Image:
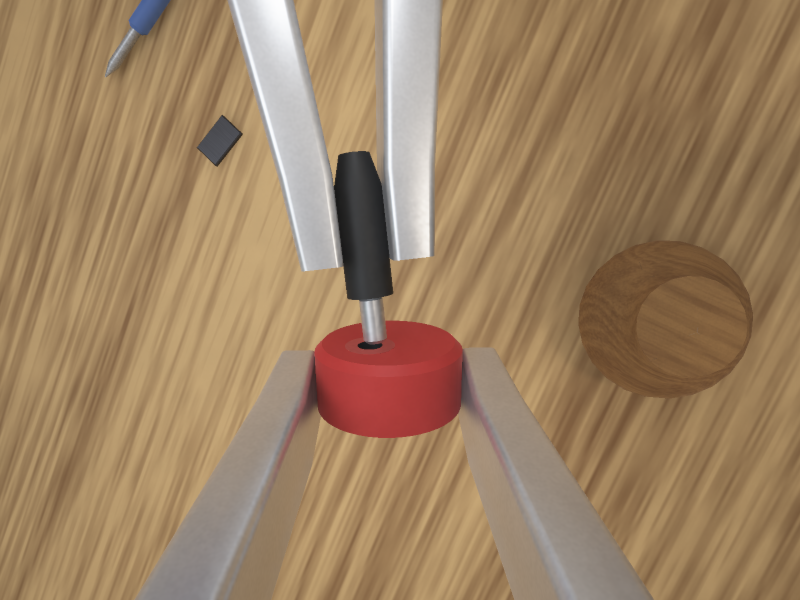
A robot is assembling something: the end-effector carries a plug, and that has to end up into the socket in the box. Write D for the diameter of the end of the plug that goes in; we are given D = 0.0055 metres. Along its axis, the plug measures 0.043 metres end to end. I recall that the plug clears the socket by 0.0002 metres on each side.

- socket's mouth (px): x=370, y=345
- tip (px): x=375, y=342
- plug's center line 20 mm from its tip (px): x=365, y=256
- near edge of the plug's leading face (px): x=375, y=344
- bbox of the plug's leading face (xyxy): [367, 340, 383, 344]
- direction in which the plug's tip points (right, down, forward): [0.11, 0.98, 0.15]
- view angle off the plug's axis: 77°
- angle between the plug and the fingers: 0°

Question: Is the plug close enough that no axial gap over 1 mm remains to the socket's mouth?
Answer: yes
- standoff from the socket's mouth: 1 mm
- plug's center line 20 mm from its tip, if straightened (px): x=373, y=257
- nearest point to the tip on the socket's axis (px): x=370, y=341

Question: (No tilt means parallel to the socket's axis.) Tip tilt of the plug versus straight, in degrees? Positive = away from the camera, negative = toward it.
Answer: -7°

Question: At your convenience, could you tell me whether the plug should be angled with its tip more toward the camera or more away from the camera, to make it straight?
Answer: Away

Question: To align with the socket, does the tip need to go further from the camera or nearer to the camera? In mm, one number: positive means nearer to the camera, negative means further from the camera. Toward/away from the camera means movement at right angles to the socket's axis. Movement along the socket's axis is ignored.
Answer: -1

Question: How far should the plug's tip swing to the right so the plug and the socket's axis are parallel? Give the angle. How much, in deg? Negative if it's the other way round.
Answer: -5

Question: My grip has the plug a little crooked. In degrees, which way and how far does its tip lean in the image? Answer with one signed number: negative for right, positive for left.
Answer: -5°
